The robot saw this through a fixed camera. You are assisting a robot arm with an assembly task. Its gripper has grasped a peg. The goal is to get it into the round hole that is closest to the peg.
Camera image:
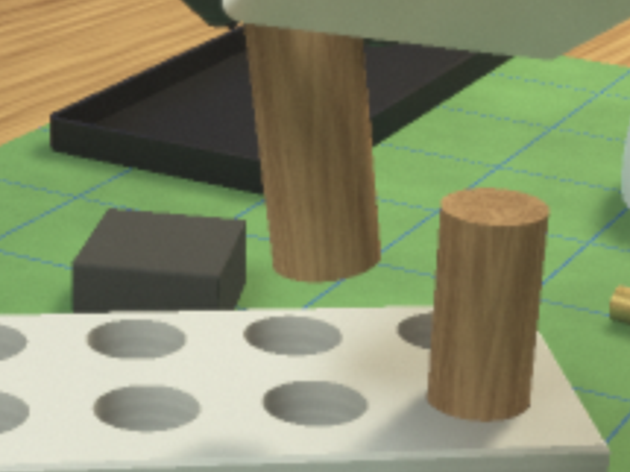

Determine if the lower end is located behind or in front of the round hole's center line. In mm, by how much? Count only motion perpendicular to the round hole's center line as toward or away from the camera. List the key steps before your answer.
Lower end at x=327, y=259, round hole at x=314, y=402
Gap along the axis ≈ 33.2 mm
Pushed straight in, it lands at x=321, y=405
Its miss has a component of 2.5 px toward the viewer
Scale that way ≈ 2.02 px/mm
Offset = 2.5 / 2.02 = 1.2 mm
Answer: in front, 1.2 mm
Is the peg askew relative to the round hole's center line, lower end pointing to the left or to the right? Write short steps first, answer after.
Lower end at x=327, y=259
30 mm back along its center line: x=312, y=118
If it were straight, that would be at x=332, y=116
The difference has a component of 20.3 px to the left
At about 5.06 px/mm, that's 20.3 / 5.06 = 4.0 mm
Its top leans asin(4.0 / 30) = 8° that way, so its lower end points to the right
Answer: right
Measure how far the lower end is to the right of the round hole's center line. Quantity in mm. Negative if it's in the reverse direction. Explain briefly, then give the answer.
Lower end at x=327, y=259, round hole at x=314, y=402
Gap along the axis ≈ 33.2 mm
Pushed straight in, it lands at x=321, y=405
Its miss has a component of 6.3 px to the right
Scale that way ≈ 4.65 px/mm
Offset = 6.3 / 4.65 = 1.4 mm
Answer: 1.4
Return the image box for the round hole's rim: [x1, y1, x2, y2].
[261, 380, 367, 426]
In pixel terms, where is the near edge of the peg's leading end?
x=326, y=281
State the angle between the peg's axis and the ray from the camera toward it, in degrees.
67°
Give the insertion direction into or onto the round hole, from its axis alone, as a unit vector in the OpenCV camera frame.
[-0.04, 0.86, 0.51]
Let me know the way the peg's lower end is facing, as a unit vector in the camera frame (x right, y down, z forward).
[0.09, 0.84, 0.53]
